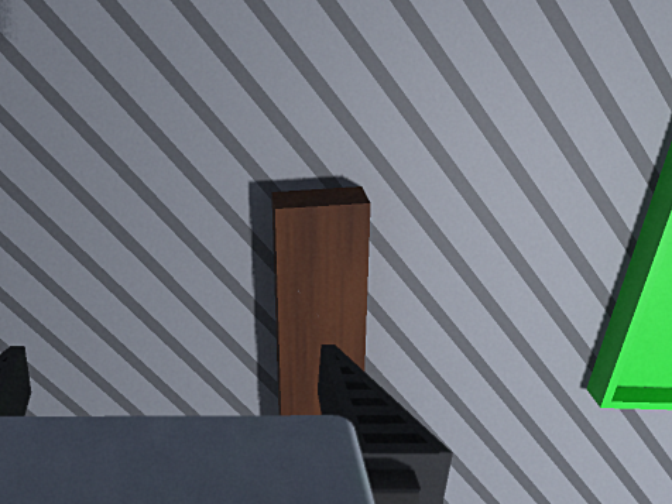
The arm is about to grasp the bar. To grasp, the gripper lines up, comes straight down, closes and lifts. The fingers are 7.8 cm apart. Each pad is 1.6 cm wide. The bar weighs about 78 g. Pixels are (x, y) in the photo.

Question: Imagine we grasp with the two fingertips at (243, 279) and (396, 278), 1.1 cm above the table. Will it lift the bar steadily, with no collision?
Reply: Yes.
